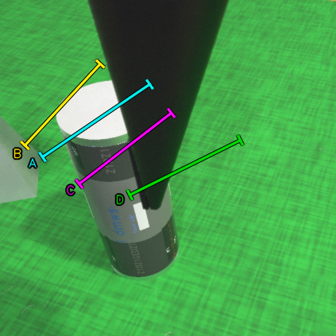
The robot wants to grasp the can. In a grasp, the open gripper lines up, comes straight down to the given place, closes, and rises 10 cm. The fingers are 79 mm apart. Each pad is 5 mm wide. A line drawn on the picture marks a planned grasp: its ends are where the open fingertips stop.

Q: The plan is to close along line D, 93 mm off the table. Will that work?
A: No.
